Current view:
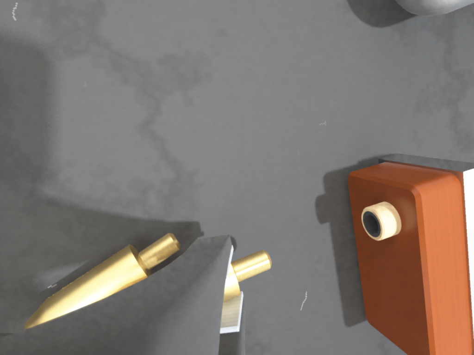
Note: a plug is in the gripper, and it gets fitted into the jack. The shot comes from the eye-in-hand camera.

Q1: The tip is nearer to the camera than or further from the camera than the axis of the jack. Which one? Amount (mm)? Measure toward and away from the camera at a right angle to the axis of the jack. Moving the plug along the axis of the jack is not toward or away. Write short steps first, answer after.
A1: Tip at (268, 258), jack at (371, 224)
Gap along the axis ≈ 30.6 mm
Pushed straight in, it lands at (364, 226)
Its miss has a component of 7.8 px further from the camera
Scale that way ≈ 1.91 px/mm
Offset = 7.8 / 1.91 = 4.1 mm
So: Further, 4.1 mm
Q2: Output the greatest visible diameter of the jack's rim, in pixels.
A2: 21 px
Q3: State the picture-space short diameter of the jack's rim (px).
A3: 11 px
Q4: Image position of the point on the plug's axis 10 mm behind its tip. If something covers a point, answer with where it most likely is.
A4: (234, 272)
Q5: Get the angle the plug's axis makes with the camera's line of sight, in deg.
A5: 75°
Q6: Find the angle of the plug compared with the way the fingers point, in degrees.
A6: 67°
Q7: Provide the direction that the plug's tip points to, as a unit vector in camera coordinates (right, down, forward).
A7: [0.92, -0.31, 0.25]
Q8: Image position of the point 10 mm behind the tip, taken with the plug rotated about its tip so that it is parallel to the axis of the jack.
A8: (233, 269)
